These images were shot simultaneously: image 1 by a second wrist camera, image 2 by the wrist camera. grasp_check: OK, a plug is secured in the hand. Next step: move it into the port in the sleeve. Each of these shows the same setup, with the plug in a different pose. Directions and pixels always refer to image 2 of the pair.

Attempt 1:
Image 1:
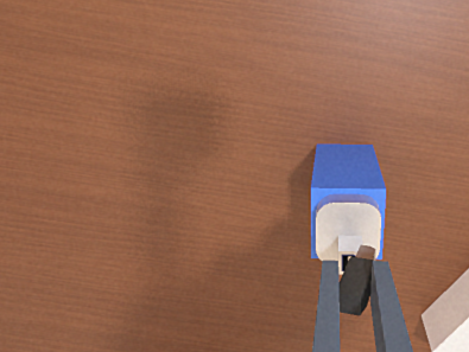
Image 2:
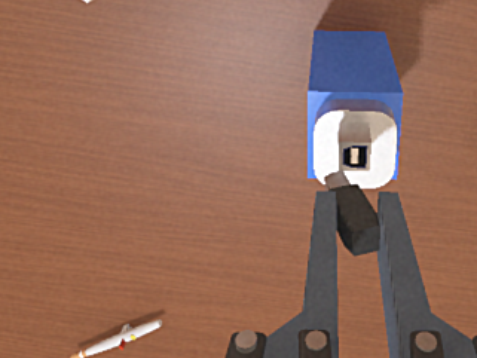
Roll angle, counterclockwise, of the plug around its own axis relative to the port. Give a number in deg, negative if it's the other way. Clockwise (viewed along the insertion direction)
2.9

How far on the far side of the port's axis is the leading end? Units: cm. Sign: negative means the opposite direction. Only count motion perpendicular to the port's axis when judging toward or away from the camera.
0.76

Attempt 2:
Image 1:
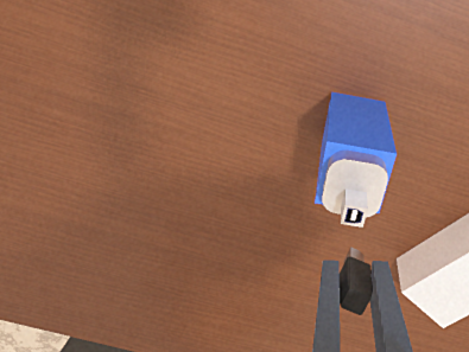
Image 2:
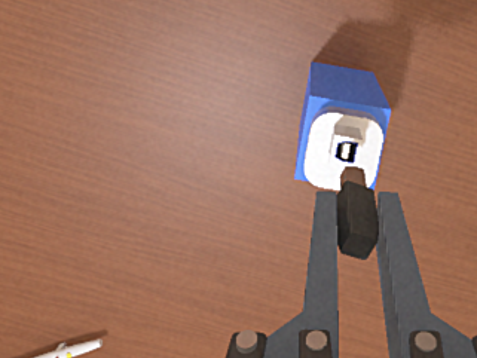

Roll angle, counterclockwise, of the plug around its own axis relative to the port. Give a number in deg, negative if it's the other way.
-13.1

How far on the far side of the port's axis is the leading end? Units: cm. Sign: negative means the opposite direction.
-0.24

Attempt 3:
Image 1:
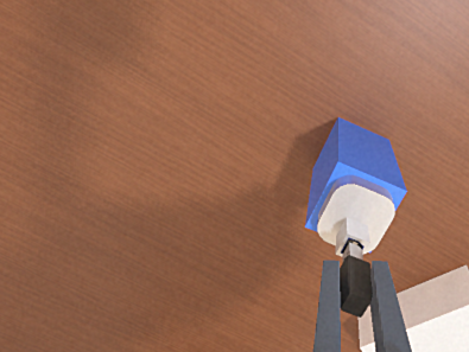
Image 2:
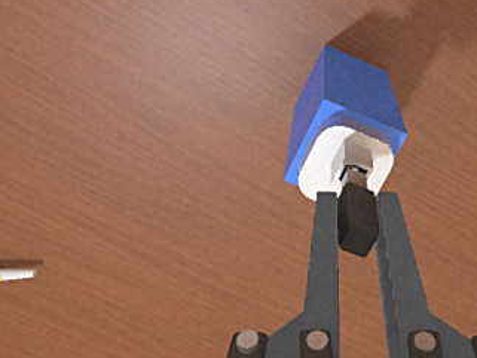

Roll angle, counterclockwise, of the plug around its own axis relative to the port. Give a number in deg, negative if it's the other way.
0.0

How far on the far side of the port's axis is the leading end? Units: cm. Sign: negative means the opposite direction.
-0.01

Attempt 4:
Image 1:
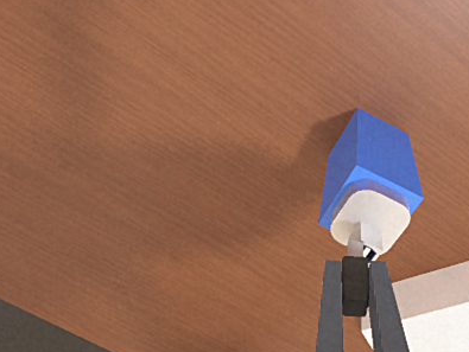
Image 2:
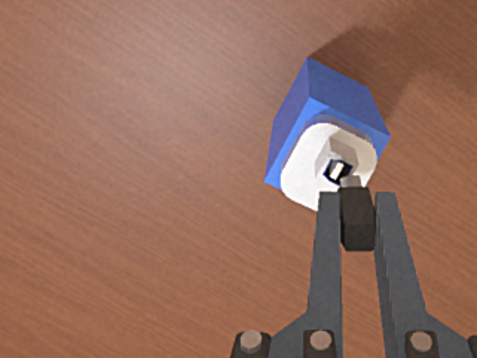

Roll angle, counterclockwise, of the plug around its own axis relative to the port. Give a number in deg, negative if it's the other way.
27.3

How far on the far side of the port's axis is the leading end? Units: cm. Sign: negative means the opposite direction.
0.58

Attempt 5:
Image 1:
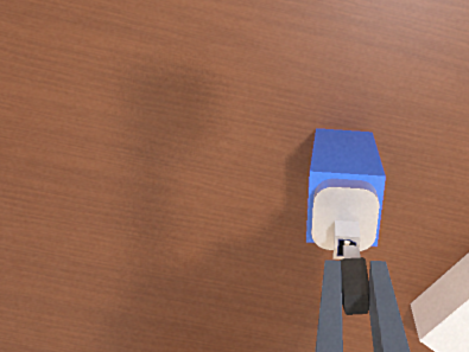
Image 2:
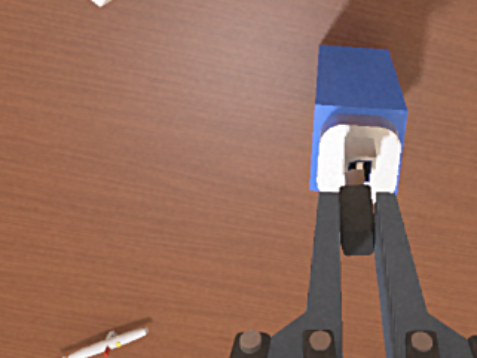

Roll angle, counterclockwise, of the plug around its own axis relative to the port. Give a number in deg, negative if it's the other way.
7.5

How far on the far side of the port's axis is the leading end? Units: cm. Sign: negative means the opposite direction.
0.02
